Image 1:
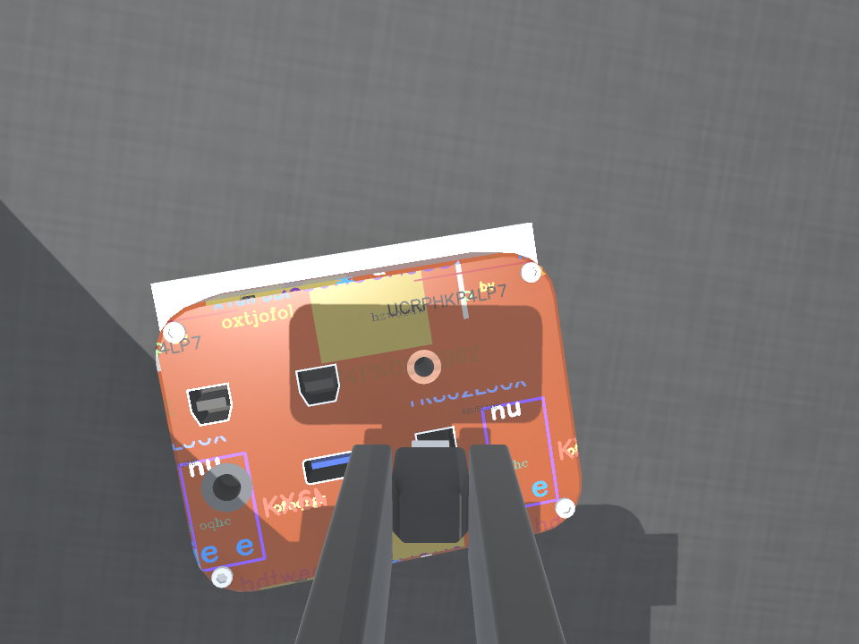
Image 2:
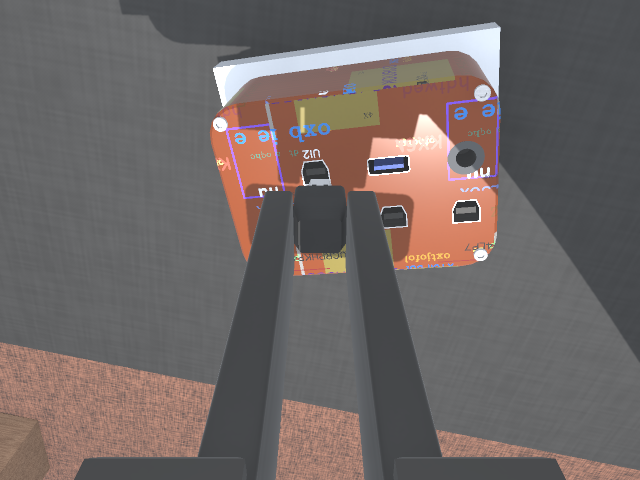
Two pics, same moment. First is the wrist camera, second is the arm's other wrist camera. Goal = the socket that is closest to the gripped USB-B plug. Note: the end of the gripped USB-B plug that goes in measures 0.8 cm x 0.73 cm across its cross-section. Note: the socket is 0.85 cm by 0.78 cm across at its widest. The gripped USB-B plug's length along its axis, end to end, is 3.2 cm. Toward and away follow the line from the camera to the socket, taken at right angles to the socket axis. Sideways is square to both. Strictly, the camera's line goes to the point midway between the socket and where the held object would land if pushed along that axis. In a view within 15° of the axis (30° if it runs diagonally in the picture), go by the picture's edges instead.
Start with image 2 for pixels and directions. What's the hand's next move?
Swing the gripped USB-B plug's rear end 6 deg left and 6 deg farther from the camera, pivoting on its leading end. Twist it 9 deg counterclockwise, as seen from its rear end. Shift the gripped USB-B plug 3.0 mm left. Then push it straight in.
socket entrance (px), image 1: (437, 447)
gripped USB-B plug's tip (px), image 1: (430, 456)
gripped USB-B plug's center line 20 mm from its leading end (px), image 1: (430, 491)
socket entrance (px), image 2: (315, 172)
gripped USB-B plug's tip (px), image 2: (320, 189)
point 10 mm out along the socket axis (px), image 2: (311, 185)
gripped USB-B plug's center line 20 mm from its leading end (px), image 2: (320, 216)
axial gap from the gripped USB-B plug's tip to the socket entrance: 10.6 mm
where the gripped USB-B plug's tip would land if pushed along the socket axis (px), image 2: (323, 175)
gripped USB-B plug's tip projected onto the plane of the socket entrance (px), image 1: (424, 444)
